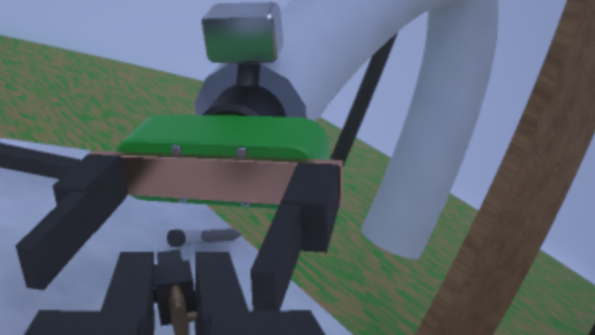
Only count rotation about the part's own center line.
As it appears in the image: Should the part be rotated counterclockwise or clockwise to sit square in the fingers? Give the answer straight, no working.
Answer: clockwise

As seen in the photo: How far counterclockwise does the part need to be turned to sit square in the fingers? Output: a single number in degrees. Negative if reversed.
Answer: -7
